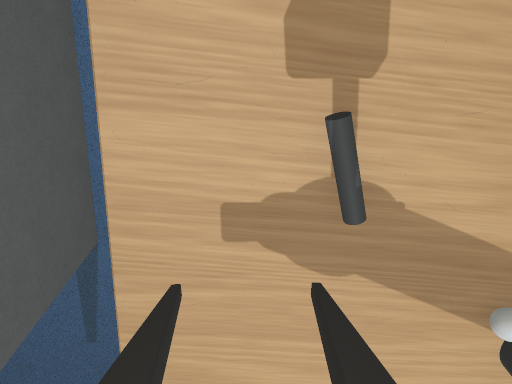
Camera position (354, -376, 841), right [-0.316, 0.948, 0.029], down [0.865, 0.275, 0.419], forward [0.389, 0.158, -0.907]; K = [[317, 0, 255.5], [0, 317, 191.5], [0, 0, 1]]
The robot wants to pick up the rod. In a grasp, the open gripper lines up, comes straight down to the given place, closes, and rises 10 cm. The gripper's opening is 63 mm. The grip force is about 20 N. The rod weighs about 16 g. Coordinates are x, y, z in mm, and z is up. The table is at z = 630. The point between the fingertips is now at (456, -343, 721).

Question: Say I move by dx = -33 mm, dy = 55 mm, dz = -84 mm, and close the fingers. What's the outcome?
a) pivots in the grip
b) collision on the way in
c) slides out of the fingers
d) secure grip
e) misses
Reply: d
